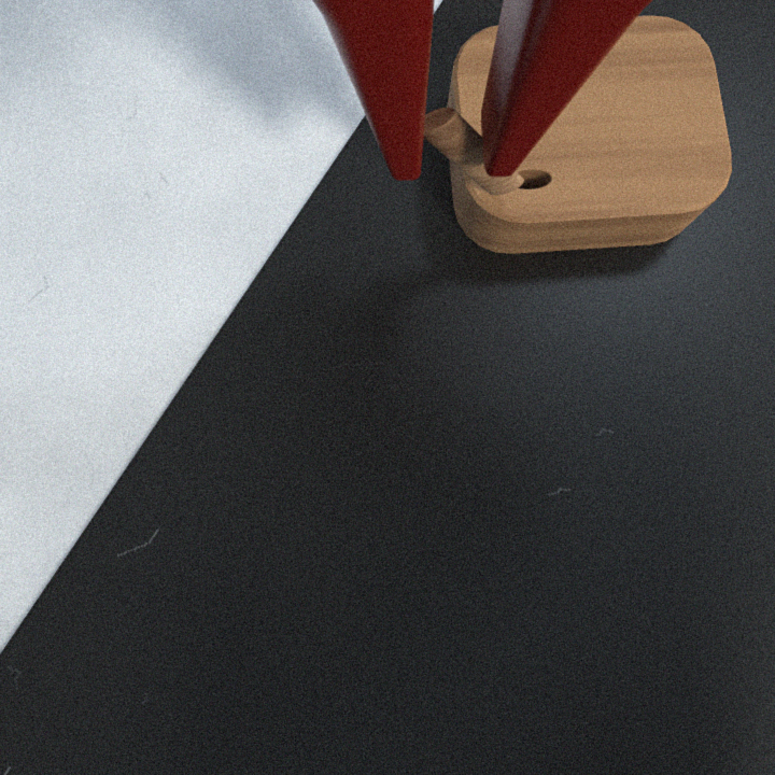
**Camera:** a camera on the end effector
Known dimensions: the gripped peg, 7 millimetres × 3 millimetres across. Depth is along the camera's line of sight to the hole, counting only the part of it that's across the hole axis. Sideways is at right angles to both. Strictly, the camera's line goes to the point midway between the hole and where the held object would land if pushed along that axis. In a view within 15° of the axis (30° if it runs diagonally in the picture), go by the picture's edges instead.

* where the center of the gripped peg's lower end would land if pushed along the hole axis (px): (502, 194)
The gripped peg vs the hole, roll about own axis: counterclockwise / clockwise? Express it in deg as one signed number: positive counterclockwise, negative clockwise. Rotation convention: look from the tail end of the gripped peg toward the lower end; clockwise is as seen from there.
-2
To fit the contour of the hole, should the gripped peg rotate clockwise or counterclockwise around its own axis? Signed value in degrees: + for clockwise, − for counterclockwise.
-2
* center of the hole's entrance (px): (530, 178)
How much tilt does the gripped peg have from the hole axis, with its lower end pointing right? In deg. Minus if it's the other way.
31
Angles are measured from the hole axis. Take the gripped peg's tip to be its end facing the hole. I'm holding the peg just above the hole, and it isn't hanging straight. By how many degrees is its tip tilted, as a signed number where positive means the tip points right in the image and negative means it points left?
31°
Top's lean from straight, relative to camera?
17° toward the camera.
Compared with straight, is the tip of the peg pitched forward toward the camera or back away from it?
The tip is pitched back away from the camera.
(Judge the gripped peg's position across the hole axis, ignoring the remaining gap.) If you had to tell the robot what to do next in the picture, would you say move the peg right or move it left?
I'd say move it right.
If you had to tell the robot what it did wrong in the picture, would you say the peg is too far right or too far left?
I'd say it's too far left.
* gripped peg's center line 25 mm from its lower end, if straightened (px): (538, 100)
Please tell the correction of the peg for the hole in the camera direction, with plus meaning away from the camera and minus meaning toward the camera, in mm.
+4.9 mm
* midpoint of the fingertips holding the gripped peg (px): (450, 144)
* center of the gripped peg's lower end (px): (505, 185)
